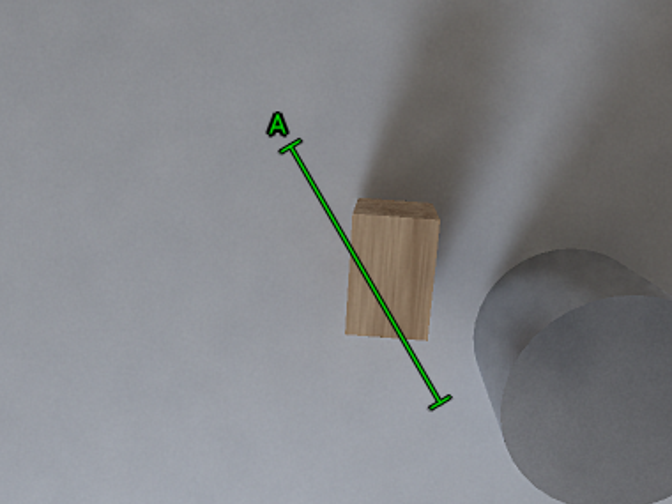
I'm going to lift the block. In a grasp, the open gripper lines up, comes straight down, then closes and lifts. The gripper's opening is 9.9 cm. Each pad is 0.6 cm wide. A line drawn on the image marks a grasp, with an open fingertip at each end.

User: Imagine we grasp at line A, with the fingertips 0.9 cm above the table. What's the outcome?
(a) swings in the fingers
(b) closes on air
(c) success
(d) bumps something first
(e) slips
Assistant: e
